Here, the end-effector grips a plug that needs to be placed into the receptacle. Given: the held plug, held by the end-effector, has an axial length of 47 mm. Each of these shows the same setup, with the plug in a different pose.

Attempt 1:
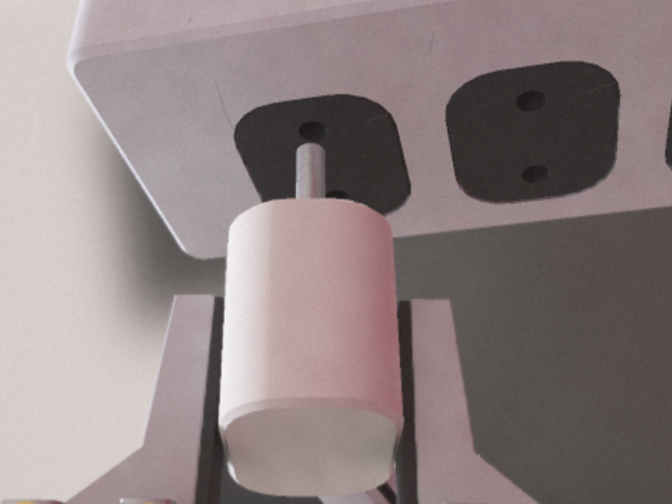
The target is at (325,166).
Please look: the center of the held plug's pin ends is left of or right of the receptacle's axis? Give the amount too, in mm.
left, 2.4 mm
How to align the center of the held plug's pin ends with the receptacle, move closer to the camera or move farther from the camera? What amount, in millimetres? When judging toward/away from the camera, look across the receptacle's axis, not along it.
farther, 6.6 mm
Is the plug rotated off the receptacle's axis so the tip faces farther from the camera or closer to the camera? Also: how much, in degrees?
closer, 2°
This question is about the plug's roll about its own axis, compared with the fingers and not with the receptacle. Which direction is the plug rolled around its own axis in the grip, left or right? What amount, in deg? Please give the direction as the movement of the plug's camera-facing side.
0°

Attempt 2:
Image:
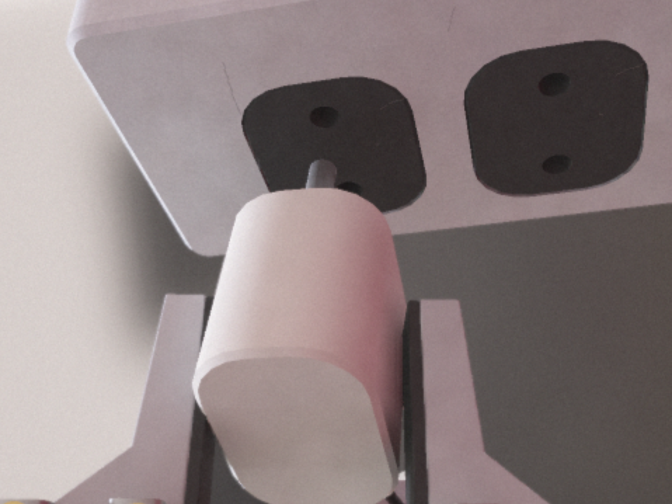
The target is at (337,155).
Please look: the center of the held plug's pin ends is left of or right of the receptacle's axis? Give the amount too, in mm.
left, 0.2 mm
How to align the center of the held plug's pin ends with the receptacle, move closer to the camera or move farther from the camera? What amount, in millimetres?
closer, 6.0 mm
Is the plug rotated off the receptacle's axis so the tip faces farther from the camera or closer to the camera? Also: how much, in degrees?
farther, 10°
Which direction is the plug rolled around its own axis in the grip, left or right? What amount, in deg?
left, 12°

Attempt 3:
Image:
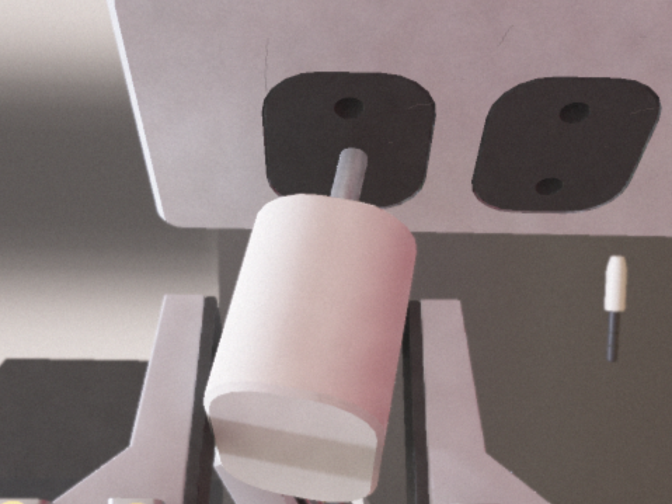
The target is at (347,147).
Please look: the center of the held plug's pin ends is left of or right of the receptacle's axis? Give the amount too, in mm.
right, 0.8 mm
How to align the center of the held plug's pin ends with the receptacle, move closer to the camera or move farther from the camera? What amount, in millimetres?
closer, 2.4 mm
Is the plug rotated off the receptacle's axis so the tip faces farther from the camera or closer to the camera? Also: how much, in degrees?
farther, 1°
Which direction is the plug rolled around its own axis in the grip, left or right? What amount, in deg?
0°

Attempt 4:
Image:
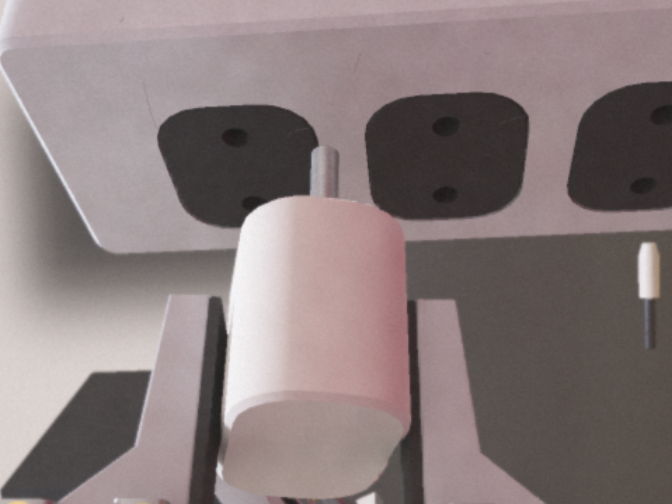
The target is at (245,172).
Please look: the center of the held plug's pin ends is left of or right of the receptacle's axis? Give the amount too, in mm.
right, 12.2 mm
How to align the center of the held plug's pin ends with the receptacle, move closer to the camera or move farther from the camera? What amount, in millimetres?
farther, 10.7 mm
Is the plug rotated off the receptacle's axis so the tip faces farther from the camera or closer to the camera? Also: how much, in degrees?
0°
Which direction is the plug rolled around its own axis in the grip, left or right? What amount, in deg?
right, 9°

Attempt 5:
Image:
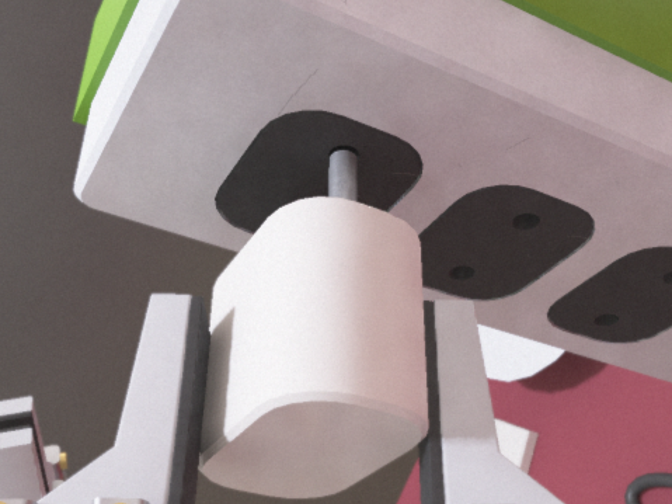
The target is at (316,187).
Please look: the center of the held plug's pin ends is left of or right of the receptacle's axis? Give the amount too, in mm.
left, 0.1 mm
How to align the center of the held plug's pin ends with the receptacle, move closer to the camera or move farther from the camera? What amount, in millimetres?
closer, 0.2 mm
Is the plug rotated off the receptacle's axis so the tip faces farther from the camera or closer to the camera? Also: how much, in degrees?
0°
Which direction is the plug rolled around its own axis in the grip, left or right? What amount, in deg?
right, 28°

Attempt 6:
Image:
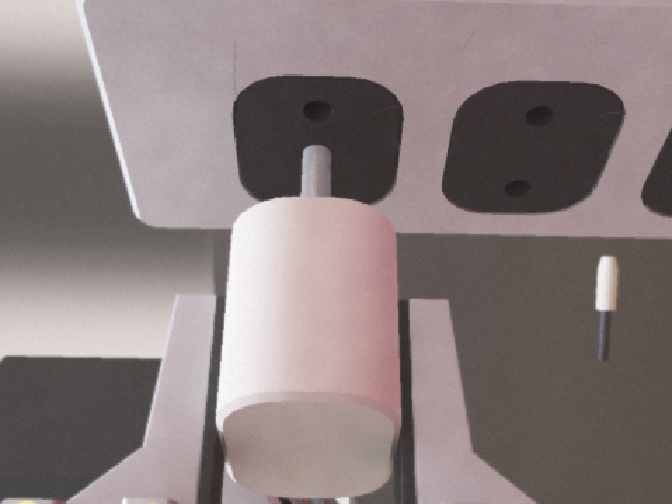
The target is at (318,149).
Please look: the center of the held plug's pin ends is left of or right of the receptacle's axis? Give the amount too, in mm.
0.0 mm
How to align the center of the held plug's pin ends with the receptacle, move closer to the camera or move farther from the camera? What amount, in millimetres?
0.0 mm
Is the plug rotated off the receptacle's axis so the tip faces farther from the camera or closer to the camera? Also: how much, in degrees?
0°
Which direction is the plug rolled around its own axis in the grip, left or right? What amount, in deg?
0°

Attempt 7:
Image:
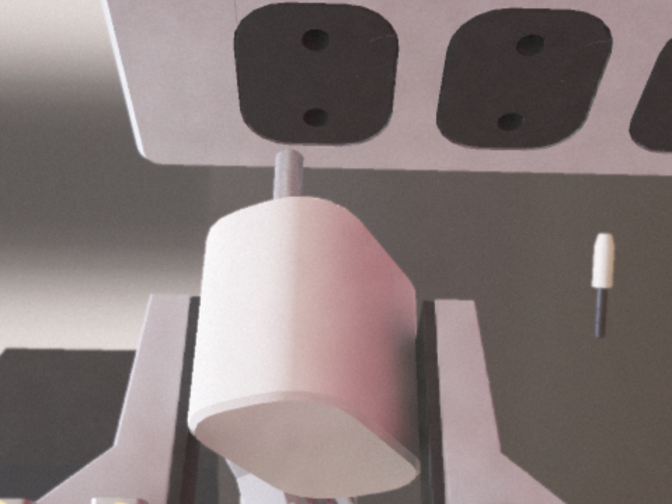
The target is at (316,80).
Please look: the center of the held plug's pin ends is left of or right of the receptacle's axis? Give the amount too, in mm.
right, 0.9 mm
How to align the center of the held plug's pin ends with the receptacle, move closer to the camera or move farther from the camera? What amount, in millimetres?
closer, 2.4 mm
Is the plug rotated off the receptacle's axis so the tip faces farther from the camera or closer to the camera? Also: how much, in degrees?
0°
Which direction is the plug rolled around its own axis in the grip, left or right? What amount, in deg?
left, 28°

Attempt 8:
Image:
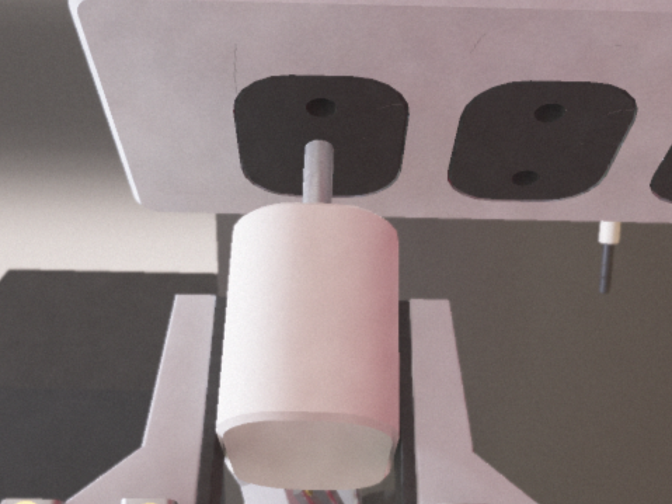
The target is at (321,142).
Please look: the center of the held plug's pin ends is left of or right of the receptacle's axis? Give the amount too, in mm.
left, 0.2 mm
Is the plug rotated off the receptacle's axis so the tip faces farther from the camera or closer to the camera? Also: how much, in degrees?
0°
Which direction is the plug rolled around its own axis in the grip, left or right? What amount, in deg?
0°
